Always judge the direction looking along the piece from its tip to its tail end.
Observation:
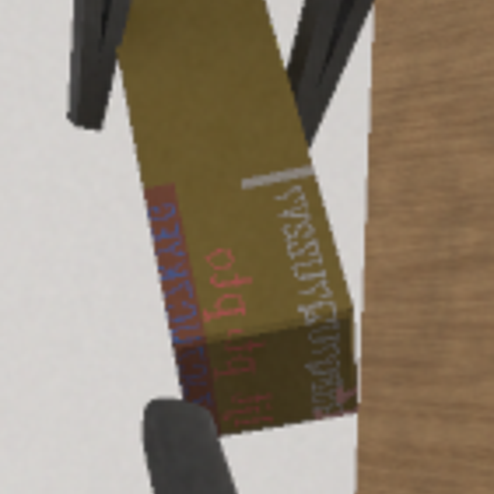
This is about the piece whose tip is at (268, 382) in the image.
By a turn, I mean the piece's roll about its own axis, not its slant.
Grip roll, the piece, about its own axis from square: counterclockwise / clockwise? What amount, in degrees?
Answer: 26° counterclockwise
